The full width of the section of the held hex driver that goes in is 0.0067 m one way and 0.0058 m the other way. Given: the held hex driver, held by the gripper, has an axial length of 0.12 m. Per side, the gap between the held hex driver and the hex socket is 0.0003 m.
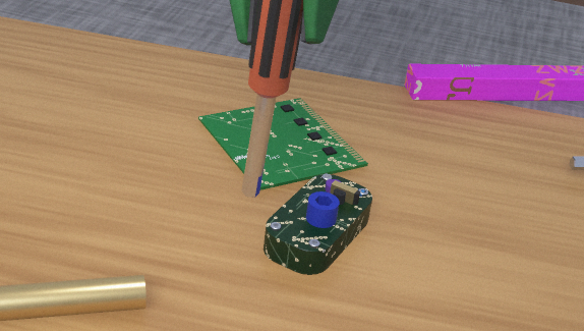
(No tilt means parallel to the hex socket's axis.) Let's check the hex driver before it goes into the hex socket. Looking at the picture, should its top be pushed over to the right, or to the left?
Left
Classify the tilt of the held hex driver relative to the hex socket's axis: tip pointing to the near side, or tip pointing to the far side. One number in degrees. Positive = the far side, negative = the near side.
4
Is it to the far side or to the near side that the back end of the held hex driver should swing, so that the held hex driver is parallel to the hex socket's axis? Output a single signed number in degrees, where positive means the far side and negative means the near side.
4
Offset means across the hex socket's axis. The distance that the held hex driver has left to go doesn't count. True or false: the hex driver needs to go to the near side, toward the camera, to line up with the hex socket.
False
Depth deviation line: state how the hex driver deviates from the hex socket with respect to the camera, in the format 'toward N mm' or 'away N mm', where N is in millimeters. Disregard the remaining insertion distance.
toward 27.8 mm
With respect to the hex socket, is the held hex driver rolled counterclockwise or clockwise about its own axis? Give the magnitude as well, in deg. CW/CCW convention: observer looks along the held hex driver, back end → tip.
2 deg counterclockwise
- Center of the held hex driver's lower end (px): (250, 192)
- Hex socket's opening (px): (323, 200)
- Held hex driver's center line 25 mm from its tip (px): (259, 138)
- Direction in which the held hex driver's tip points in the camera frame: [-0.12, 0.80, 0.59]
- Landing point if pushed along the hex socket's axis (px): (246, 233)
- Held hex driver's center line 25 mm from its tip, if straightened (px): (256, 135)
